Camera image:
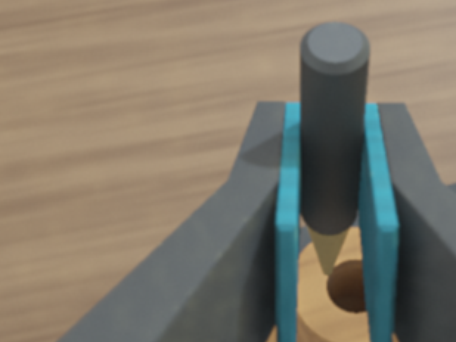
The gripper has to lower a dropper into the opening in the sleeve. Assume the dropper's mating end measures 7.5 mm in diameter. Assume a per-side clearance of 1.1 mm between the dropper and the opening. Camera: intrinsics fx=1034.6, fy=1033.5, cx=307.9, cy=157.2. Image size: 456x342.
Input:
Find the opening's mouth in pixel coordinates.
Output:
(355, 286)
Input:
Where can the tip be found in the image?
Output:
(327, 271)
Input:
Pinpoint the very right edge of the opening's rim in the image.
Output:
(384, 288)
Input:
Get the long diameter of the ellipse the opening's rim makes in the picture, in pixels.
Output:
59 px
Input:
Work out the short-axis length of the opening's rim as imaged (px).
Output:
54 px
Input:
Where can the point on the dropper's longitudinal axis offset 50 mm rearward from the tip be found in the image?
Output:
(334, 64)
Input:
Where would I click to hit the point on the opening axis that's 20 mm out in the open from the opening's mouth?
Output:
(362, 234)
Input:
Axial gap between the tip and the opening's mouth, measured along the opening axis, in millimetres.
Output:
6.3 mm
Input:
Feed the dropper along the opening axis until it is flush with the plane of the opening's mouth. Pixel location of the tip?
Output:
(326, 286)
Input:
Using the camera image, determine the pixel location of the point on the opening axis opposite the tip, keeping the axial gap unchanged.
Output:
(357, 270)
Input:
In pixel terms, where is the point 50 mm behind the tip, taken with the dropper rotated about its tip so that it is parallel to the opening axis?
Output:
(337, 103)
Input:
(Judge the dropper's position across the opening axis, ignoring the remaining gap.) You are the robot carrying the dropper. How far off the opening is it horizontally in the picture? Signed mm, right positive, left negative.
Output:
-4.8 mm
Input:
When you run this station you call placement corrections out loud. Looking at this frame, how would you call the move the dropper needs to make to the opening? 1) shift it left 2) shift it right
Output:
2
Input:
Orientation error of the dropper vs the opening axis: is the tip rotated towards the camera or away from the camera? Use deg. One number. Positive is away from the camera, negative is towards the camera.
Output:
-6.6
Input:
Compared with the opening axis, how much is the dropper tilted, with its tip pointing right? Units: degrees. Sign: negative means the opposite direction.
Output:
1.1
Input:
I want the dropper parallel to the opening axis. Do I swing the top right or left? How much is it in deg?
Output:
right, 1.1°
